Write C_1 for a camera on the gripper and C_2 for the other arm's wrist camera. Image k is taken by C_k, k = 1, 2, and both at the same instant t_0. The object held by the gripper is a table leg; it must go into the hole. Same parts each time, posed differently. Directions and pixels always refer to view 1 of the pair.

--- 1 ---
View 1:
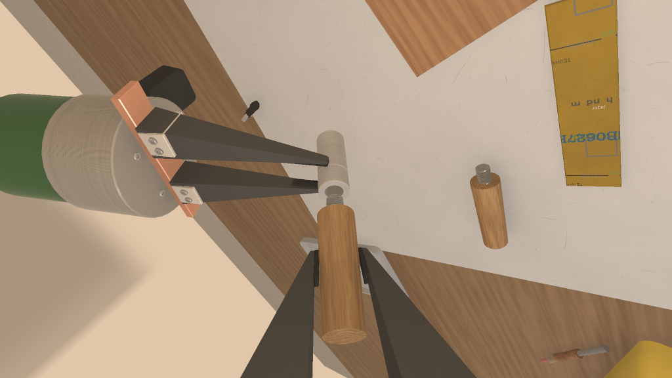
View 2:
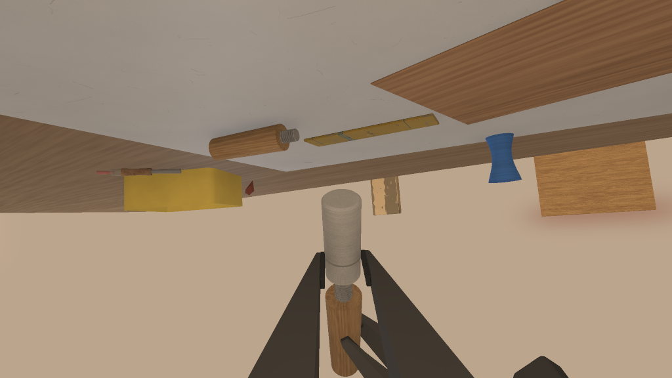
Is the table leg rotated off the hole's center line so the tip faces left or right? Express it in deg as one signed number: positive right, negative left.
0.0
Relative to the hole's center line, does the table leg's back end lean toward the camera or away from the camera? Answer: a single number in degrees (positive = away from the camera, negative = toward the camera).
0.0
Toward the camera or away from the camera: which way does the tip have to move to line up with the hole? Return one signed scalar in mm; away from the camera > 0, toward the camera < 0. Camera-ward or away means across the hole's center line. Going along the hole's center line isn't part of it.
0.0
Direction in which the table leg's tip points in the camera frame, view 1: [-0.06, -0.74, 0.67]
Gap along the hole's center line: 5.7 mm

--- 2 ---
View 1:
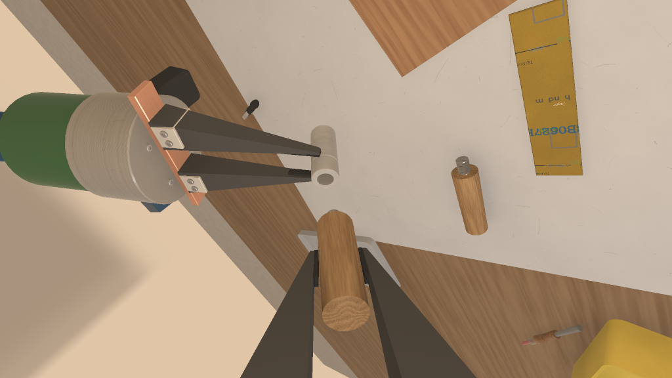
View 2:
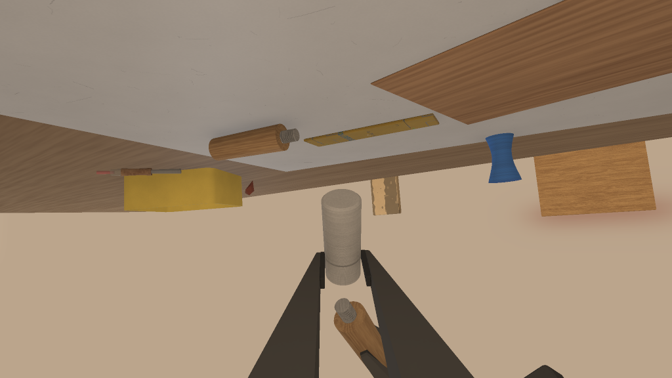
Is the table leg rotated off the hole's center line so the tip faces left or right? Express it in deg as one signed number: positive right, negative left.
-1.5
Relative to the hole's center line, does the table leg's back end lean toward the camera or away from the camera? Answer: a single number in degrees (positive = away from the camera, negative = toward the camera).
-21.9
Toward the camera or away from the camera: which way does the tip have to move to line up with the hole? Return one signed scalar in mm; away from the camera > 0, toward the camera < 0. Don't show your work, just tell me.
-1.0
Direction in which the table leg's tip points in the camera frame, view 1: [-0.07, -0.43, 0.90]
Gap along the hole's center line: 30.0 mm

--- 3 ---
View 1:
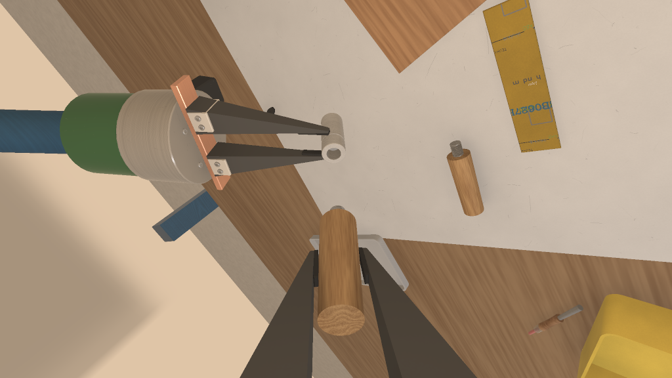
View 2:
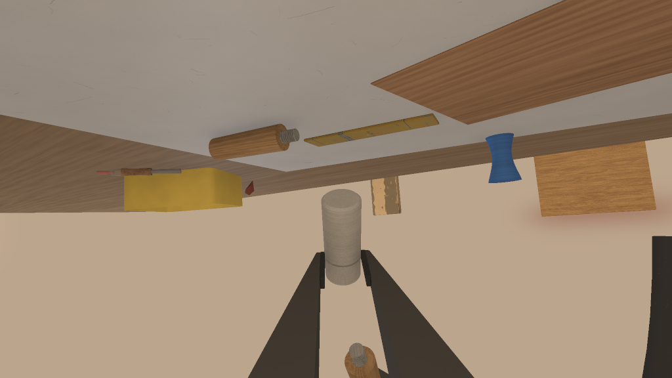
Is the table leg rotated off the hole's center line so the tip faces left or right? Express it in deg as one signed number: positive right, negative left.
+1.1
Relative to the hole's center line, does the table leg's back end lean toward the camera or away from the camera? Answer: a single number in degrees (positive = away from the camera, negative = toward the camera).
-11.3
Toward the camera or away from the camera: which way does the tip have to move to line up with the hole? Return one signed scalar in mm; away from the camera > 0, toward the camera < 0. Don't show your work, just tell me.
+7.3
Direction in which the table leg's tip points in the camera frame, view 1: [-0.01, -0.51, 0.86]
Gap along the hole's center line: 68.7 mm

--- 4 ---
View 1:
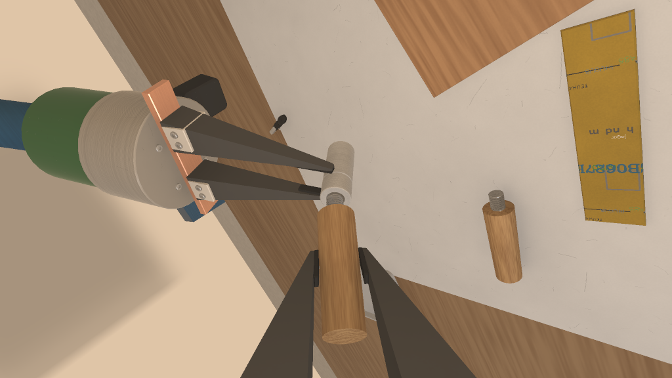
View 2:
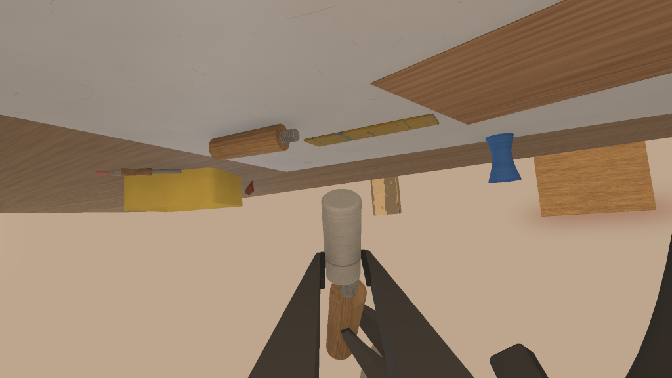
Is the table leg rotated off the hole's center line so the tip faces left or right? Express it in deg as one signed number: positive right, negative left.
-8.5
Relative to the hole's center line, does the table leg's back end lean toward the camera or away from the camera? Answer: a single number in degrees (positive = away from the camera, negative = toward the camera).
+4.1
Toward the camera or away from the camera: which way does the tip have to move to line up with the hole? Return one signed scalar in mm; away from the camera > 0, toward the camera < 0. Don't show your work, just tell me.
+3.9
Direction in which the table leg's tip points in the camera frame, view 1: [-0.06, -0.74, 0.67]
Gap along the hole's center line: 4.3 mm

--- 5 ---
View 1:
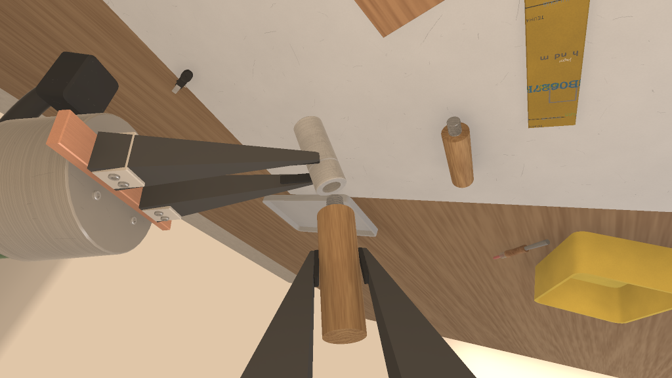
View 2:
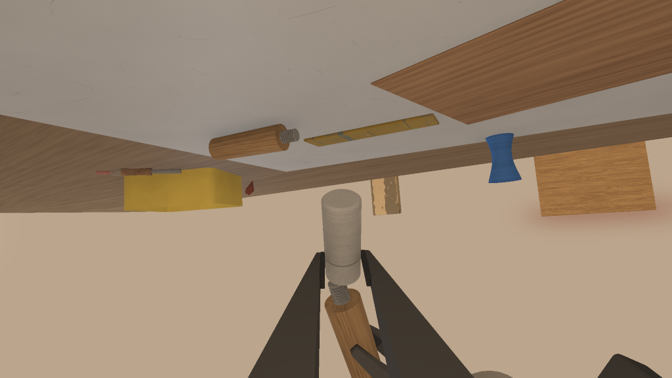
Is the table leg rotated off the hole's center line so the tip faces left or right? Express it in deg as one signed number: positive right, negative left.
+12.8
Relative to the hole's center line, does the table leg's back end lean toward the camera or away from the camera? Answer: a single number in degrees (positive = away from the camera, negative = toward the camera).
-17.2
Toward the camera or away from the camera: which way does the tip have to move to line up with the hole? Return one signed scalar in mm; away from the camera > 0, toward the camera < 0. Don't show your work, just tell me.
-3.9
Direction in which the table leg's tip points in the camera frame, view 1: [-0.06, -0.74, 0.67]
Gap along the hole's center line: 6.0 mm
